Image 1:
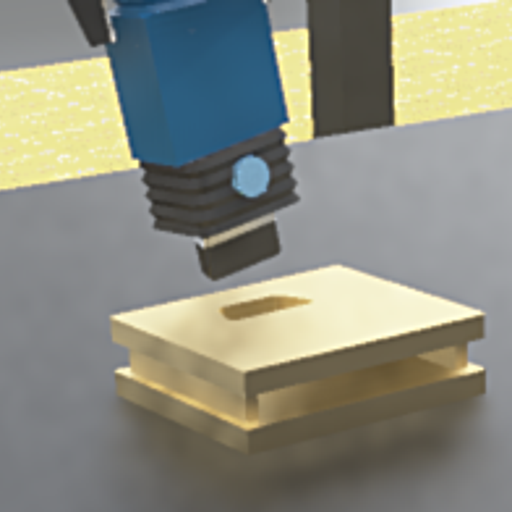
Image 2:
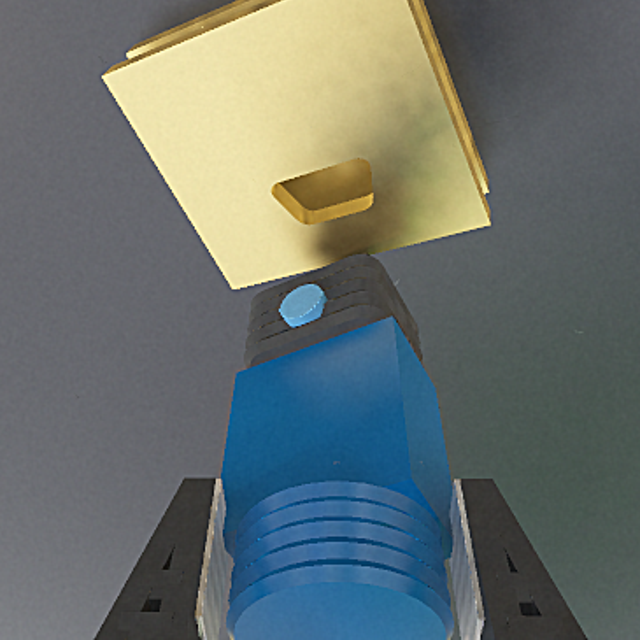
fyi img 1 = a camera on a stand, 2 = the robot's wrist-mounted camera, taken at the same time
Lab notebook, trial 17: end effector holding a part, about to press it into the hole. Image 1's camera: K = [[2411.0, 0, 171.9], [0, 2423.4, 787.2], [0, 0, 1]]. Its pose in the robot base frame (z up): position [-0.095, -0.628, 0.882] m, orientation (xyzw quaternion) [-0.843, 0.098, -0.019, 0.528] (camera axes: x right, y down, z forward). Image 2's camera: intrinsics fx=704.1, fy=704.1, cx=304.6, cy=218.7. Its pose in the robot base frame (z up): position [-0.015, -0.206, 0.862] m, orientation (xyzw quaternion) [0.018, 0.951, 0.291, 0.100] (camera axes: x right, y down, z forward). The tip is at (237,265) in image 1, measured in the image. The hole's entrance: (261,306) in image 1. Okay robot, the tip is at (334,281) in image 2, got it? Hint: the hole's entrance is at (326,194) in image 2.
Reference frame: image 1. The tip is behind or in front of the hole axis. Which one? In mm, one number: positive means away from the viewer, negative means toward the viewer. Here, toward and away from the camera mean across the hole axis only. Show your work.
Image 1: tip at (237,265), hole at (261,306)
Image 2: tip at (334,281), hole at (326,194)
Let g be the gap along the axis, d the offset away from image 1's camera, and s the offset to the right in image 1
s ≈ -4.6 mm
In image 1 it looks 9.1 mm out along the axis: 0.97 g + 0.26 d = 9.1
In image 2 it looks 16.7 mm out along the axis: 0.55 g + 0.83 d + 0.1 s = 16.7
Solving: g = 4.7 mm, d = 17.6 mm
Answer: 17.6

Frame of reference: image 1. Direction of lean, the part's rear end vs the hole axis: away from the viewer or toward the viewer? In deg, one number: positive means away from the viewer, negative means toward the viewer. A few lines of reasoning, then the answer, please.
If it were straight, the part would be seen about 76° from end-on
It's seen about 74° from end-on
Its rear end leans 76 - 74 = 2° toward the viewer, so its tip points away from the viewer
Answer: -2

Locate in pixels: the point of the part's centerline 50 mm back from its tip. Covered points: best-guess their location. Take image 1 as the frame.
(187,34)

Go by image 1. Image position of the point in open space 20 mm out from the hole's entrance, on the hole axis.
(255,211)

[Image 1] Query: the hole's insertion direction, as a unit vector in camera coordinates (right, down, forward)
[0.07, 0.89, 0.44]

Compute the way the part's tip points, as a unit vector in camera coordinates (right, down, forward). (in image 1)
[0.22, 0.86, 0.46]

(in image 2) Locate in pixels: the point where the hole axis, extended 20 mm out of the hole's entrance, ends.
(309,255)

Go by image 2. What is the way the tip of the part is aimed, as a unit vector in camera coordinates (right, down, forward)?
[0.03, -0.55, 0.83]

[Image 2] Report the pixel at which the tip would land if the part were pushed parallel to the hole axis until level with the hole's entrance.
(338,267)

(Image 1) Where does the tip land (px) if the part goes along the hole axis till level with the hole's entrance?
(238,286)

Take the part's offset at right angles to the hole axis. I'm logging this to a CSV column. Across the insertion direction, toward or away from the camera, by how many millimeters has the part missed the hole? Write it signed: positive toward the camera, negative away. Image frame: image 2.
-17.2

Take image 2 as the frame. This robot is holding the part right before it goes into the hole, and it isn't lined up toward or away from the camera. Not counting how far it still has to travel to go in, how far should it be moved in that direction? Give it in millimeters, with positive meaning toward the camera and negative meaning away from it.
+17.2 mm
